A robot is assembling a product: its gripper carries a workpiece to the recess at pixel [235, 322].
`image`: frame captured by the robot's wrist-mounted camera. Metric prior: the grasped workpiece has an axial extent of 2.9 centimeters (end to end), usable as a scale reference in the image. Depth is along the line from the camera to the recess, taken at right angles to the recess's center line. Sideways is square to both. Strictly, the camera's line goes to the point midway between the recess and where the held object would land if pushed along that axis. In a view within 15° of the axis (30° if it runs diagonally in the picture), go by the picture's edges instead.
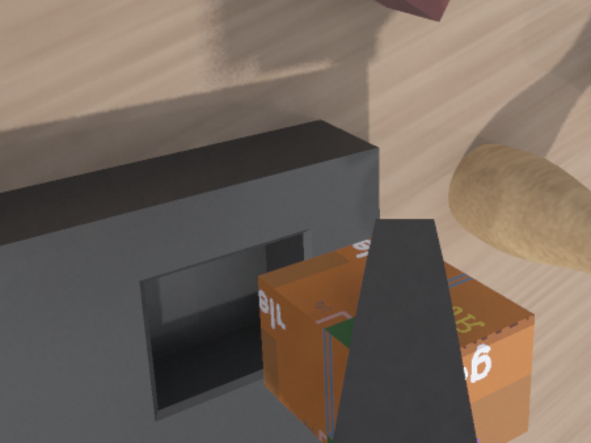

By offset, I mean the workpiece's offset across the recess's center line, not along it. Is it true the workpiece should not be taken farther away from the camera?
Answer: No

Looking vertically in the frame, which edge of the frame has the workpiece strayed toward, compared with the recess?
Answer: The top edge
